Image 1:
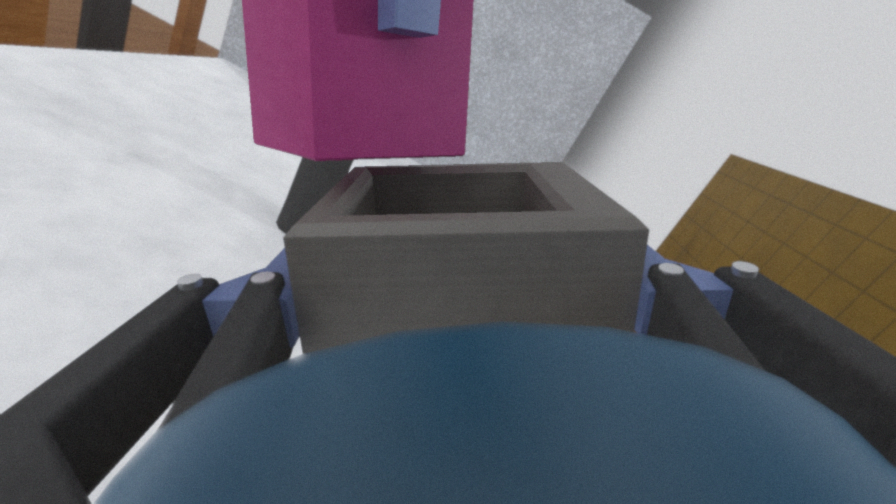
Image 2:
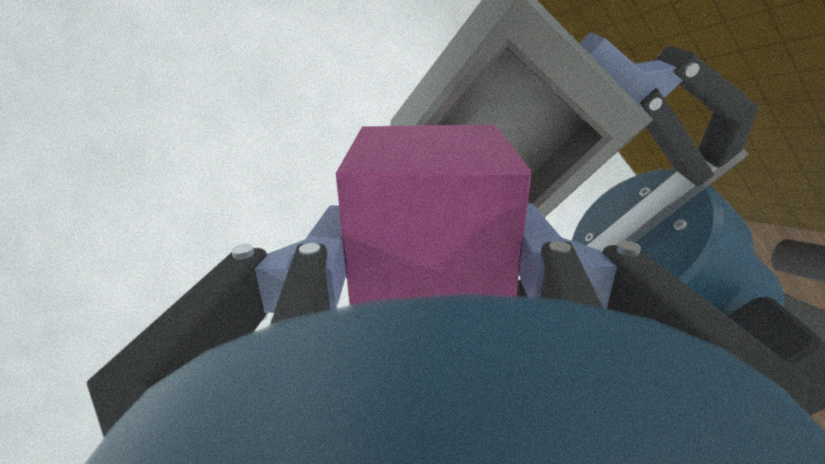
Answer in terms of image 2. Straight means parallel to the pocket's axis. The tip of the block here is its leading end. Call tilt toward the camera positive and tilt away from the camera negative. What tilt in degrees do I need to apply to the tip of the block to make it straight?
+6°

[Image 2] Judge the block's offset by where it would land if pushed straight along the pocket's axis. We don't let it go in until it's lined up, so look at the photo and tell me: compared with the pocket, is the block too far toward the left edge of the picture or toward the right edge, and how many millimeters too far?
Toward the left edge, 31 mm

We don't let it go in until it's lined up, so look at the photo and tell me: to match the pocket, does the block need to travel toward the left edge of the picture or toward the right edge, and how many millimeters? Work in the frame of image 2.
Toward the right edge, 31 mm

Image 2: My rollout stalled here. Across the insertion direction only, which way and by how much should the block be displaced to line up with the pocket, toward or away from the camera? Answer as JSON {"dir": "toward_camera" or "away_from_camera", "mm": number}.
{"dir": "toward_camera", "mm": 2}
